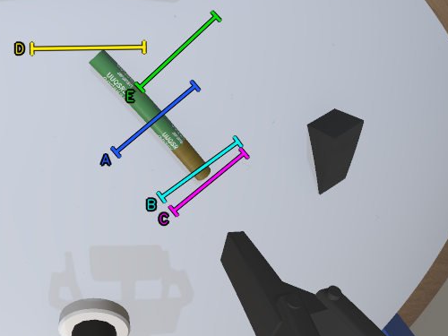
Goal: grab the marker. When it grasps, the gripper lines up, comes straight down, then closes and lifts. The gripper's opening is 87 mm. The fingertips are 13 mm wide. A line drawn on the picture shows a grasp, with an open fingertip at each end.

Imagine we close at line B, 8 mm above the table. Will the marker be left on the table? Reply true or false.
false
